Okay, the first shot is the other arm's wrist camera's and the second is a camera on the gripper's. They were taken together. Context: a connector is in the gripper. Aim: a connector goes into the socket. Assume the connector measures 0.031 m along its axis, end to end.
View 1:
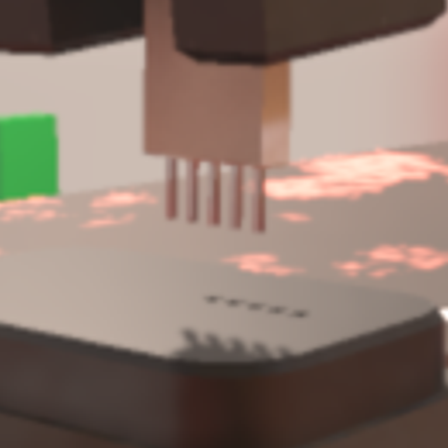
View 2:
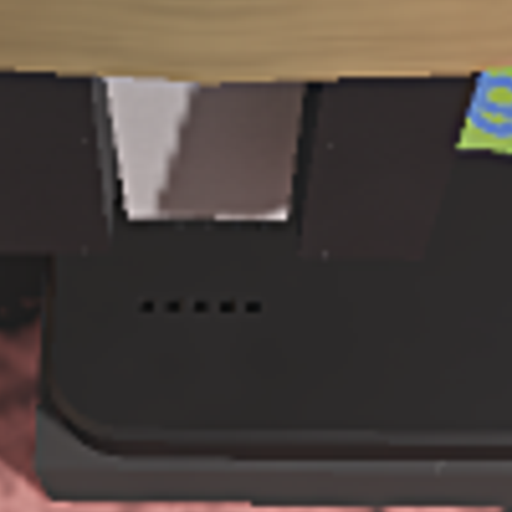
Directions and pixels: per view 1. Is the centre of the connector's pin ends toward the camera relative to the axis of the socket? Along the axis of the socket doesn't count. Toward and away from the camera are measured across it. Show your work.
View 1: leading end at [213, 225], socket at [255, 306]
View 2: leading end at [208, 227], socket at [199, 304]
Let g be the gap along the axis, d the offset away from view 1's camera, and s the offset to the right in view 1
s ≈ -3.5 mm
In view 1 it looks 7.0 mm out along the axis: 0.98 g + 0.22 d = 7.0
In view 2 it looks 7.1 mm out along the axis: 0.38 g - 0.69 d - 0.62 s = 7.1
Solving: g = 7.8 mm, d = -2.9 mm
=> Yes

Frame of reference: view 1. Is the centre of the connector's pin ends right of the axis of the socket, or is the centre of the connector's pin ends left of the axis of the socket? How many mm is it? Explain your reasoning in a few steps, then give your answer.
Leading end at [213, 225], socket at [255, 306]
Gap along the axis ≈ 7.8 mm
Pushed straight in, it lands at [215, 314]
Its miss has a component of 40.1 px left
Scale that way ≈ 11.5 px/mm
Offset = 40.1 / 11.5 = 3.5 mm
=> Left, 3.5 mm

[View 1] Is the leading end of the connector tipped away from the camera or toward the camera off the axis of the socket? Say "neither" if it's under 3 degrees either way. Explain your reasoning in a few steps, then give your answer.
If it were straight, the connector would be seen about 80° from end-on
It's seen about 81° from end-on
Its top leans 81 - 80 = 1° away from the camera, so its leading end points toward the camera
=> neither
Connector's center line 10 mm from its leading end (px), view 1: [215, 108]
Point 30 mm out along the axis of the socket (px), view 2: [201, 150]
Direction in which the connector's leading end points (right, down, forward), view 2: [0.01, 0.26, 0.97]
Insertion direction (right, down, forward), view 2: [0.00, 0.29, 0.96]
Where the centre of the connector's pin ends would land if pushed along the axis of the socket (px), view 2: [207, 261]

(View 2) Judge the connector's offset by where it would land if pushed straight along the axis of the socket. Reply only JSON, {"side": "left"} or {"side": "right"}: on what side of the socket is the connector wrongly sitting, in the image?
{"side": "right"}

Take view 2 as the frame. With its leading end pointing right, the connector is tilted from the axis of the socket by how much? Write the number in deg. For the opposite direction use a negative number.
1
